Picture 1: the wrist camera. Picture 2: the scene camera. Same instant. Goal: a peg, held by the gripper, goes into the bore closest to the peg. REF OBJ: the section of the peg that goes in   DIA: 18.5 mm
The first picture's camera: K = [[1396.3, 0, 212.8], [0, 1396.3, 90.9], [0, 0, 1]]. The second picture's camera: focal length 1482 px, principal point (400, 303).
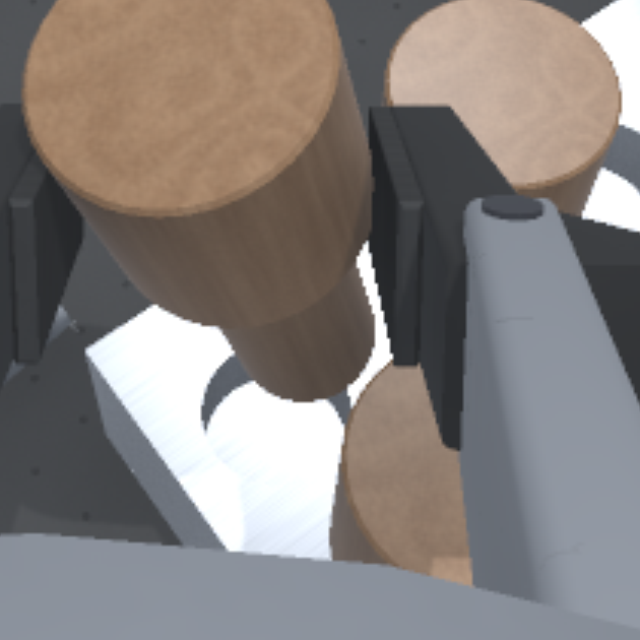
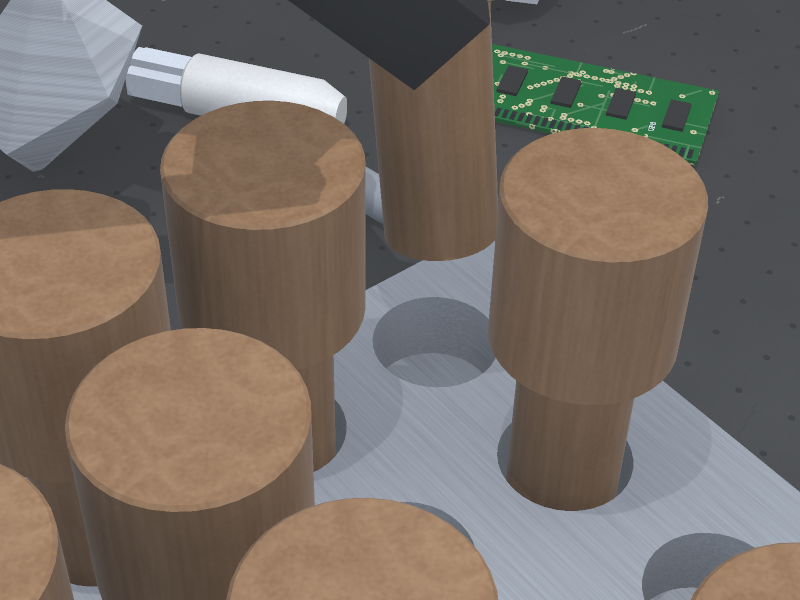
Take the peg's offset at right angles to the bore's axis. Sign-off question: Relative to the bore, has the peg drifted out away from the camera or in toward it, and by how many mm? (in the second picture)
In toward the camera, 3 mm

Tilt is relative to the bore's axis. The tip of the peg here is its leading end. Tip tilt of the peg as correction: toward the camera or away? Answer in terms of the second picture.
As correction, the tip should be tilted 11° away from the camera.

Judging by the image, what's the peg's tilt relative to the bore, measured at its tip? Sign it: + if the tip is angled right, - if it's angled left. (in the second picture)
5°
